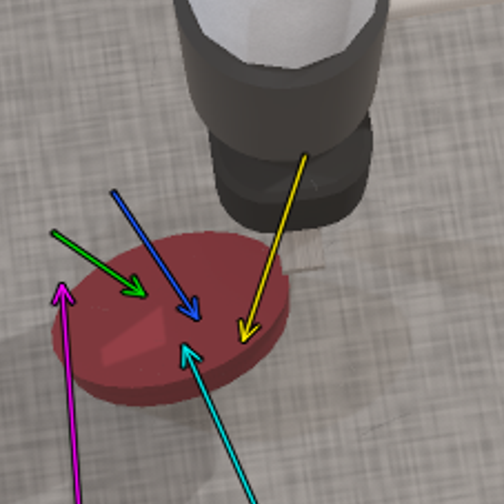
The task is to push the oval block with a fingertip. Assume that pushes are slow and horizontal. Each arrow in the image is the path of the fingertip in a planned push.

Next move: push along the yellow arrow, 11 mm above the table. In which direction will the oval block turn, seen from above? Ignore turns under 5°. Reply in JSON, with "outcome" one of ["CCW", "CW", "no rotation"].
{"outcome": "CW"}
